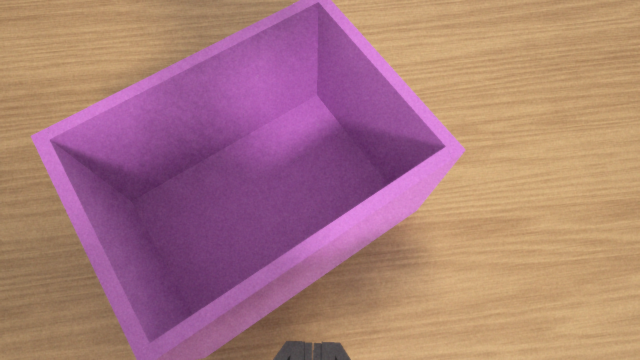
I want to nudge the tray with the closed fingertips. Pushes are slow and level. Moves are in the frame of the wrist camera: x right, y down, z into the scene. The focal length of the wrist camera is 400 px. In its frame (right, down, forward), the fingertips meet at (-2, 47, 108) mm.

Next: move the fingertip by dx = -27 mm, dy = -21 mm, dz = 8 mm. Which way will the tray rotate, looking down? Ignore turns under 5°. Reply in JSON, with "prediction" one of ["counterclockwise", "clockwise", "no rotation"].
{"prediction": "clockwise"}

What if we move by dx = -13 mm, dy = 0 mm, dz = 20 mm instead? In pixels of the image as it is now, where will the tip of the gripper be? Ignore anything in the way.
(274, 325)

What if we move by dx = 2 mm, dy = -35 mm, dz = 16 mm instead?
(319, 219)
